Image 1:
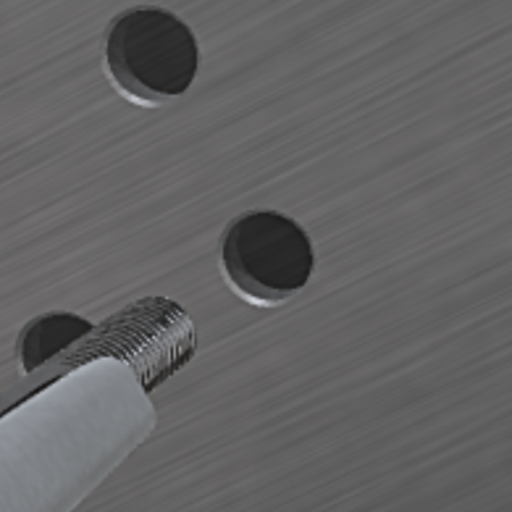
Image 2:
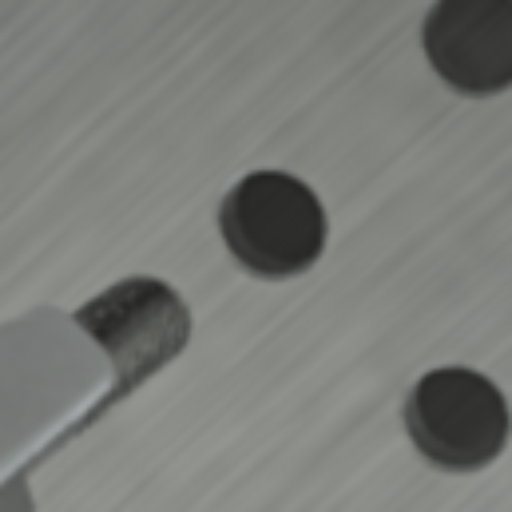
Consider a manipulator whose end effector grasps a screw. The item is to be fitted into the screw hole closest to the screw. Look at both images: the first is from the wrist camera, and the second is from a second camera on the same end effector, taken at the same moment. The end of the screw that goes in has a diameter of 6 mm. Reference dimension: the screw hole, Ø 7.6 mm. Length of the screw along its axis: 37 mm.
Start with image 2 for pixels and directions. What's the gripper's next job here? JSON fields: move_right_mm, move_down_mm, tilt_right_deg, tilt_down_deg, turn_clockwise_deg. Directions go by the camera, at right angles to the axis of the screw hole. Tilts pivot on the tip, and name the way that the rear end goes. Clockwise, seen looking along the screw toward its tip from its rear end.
{"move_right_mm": -0.2, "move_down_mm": -0.2, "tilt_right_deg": 0, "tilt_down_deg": 0, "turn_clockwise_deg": 0}
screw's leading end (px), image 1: (158, 333)
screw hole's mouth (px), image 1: (266, 258)
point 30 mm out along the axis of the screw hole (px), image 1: (134, 355)
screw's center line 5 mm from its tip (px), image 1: (133, 351)
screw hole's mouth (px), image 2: (269, 223)
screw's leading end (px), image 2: (147, 319)
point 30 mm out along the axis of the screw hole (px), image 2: (113, 338)
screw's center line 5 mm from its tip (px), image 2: (117, 341)
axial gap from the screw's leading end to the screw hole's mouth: 24.9 mm
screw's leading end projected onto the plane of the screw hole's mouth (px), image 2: (272, 226)
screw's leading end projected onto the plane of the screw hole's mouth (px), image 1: (264, 255)
